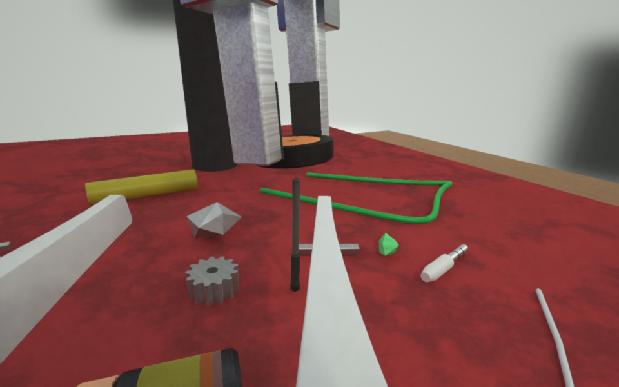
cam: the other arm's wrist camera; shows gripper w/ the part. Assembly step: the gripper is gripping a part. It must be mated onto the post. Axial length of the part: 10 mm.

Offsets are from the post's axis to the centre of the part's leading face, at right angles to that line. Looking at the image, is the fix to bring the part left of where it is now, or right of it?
The fix is to bring it right.

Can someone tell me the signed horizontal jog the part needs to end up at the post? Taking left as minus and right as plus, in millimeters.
+2.0 mm

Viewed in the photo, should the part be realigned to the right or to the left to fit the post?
Right

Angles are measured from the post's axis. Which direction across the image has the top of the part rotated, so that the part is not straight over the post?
Left

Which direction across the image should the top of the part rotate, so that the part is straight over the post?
Right

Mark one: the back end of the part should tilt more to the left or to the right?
right

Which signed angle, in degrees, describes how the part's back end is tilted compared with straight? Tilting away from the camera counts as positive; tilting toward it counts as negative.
+3°

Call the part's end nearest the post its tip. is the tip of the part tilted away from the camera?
no
